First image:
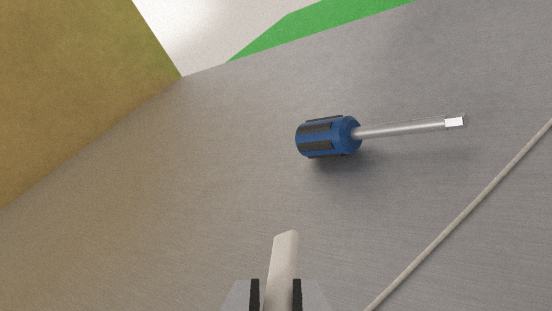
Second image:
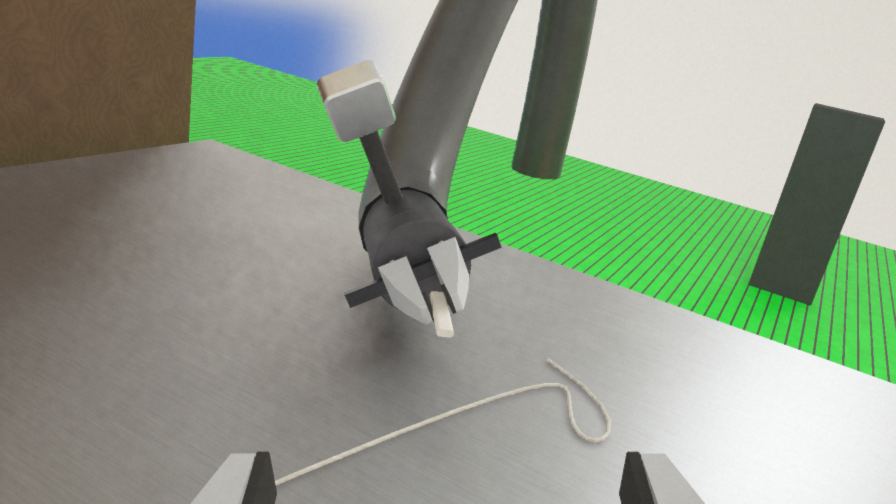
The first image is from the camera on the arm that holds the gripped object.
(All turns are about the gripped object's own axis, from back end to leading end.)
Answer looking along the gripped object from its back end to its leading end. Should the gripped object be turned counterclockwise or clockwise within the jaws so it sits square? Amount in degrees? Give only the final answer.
clockwise, 29 degrees

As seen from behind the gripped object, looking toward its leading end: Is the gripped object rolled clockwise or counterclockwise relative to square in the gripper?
counterclockwise

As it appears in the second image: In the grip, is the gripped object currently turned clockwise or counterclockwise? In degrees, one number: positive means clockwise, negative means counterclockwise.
29

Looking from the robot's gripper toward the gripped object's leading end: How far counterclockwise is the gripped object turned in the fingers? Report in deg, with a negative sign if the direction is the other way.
29
